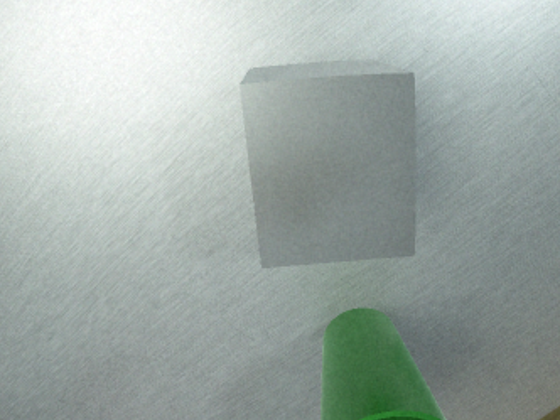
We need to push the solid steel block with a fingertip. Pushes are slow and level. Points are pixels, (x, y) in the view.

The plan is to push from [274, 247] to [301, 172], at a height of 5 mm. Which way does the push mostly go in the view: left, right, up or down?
up

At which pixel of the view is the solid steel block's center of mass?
[324, 148]

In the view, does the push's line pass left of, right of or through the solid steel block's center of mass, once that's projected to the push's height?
Through it

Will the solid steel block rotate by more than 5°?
No.
